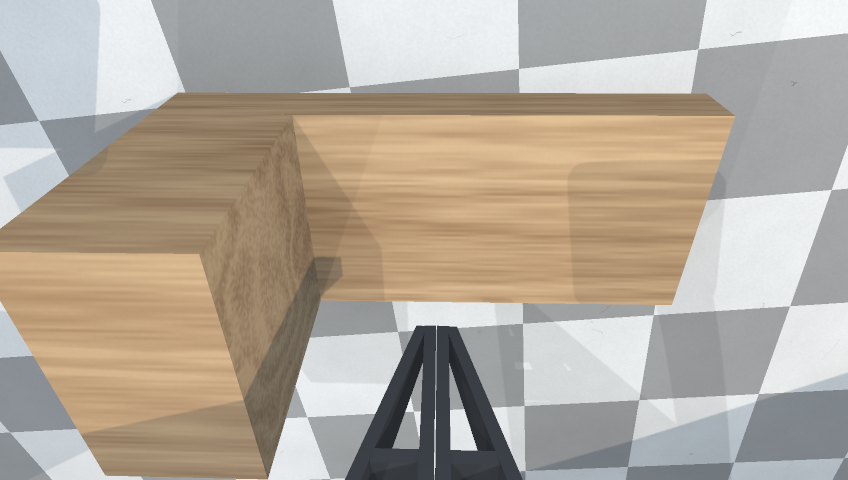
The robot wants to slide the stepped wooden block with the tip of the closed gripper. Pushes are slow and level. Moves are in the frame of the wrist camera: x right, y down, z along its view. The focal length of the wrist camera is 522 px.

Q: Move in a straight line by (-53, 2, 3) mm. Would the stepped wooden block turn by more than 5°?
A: No.

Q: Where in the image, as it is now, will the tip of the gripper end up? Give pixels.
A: (174, 345)

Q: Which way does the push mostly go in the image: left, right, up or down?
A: left
